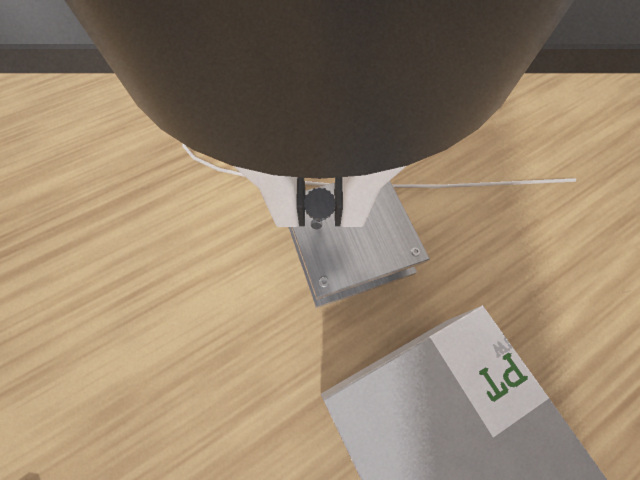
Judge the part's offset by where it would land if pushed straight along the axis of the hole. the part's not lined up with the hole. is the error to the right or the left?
to the right

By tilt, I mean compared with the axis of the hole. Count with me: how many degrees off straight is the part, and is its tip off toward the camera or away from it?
19 degrees, away from the camera.
